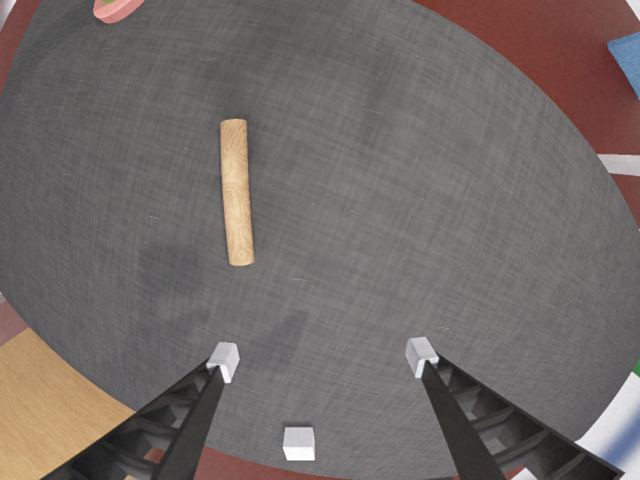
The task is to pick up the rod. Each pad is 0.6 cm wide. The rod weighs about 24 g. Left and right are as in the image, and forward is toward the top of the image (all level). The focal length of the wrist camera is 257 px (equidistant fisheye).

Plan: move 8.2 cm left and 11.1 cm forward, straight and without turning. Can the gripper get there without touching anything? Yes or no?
Yes
